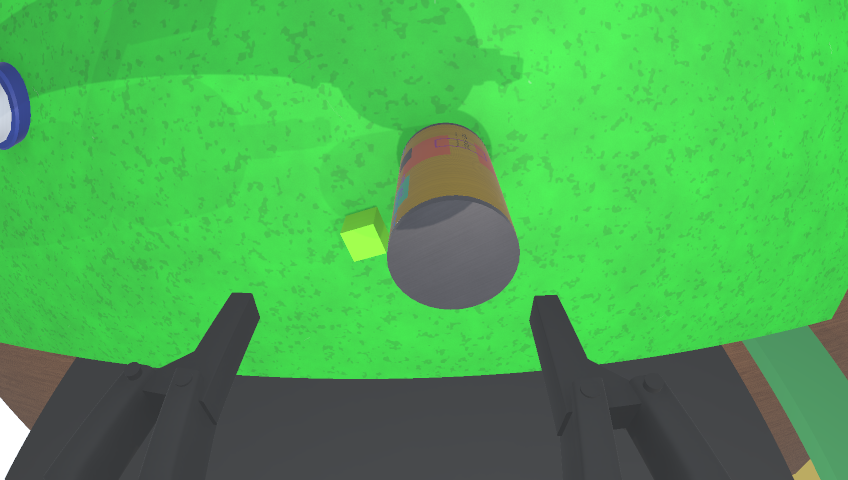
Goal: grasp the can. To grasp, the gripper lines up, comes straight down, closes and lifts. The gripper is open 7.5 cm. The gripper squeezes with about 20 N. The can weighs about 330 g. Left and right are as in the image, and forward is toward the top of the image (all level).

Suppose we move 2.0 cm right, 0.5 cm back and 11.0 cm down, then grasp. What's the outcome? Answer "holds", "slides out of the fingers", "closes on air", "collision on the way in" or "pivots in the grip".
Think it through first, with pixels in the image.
Open fingertips: (372, 165) and (523, 166)
Their height above the table: 9.9 cm
Way in: clear.
Between the pads: nothing. They close 0.3 cm to the side of it.
Answer: closes on air

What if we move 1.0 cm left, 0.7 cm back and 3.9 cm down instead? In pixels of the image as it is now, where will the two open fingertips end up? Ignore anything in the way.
(270, 249) and (480, 249)

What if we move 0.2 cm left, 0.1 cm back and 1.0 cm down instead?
(262, 286) and (518, 288)
